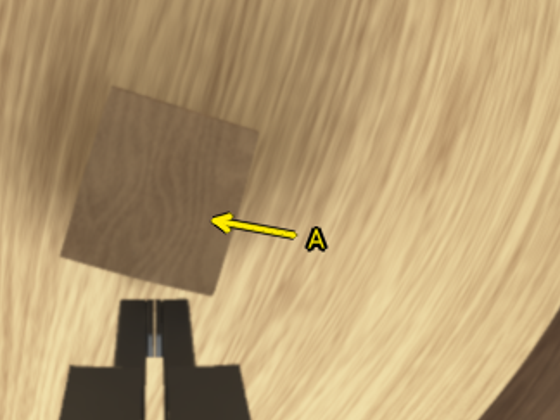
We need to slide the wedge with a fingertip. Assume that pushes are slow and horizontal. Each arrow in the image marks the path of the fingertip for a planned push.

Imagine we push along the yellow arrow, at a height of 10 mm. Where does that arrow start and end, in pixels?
From [293, 235] to [215, 220]

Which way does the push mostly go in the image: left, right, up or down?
left

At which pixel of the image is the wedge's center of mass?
[155, 205]

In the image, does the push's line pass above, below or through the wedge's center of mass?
Through it

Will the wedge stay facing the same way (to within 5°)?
Yes
